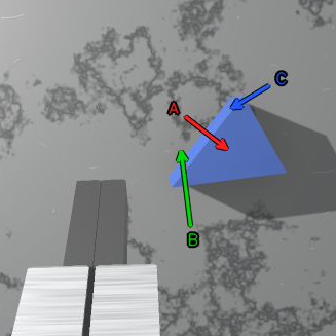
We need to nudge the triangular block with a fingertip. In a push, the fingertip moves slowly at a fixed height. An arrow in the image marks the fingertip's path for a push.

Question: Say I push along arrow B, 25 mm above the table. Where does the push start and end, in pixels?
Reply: From (190, 225) to (181, 152)

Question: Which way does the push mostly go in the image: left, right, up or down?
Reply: up

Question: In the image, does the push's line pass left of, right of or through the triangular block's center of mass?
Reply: Left of it

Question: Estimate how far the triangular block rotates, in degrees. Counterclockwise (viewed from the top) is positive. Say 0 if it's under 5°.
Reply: -33
